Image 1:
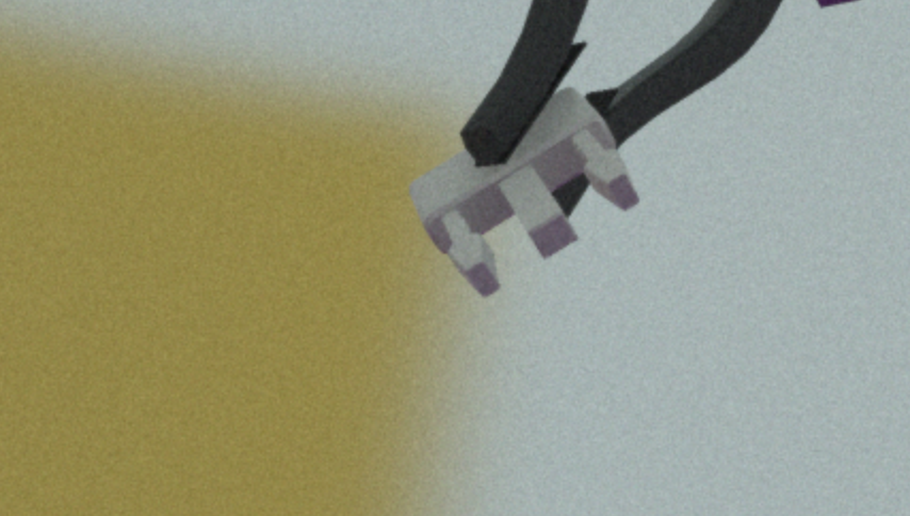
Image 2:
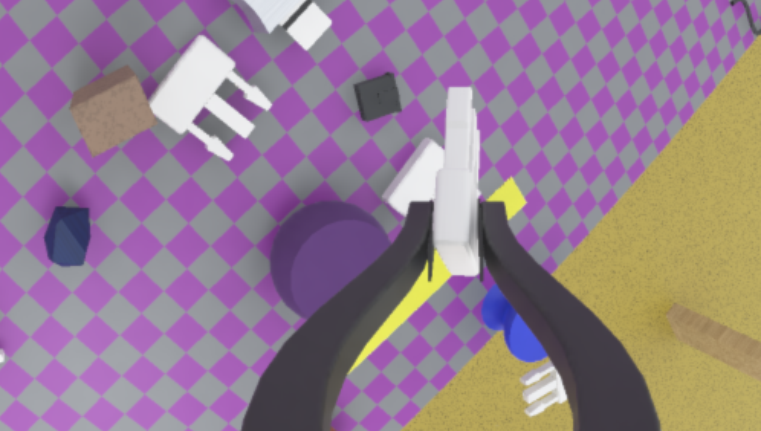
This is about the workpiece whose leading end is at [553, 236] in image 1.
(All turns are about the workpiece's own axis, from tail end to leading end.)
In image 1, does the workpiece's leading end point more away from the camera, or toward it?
Toward
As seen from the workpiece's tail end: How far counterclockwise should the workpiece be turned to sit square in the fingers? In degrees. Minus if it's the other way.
-6
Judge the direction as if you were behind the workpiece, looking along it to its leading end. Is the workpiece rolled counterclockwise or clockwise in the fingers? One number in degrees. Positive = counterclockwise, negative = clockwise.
6
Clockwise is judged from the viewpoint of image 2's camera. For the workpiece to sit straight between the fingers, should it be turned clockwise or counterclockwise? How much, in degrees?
Clockwise, 6 degrees
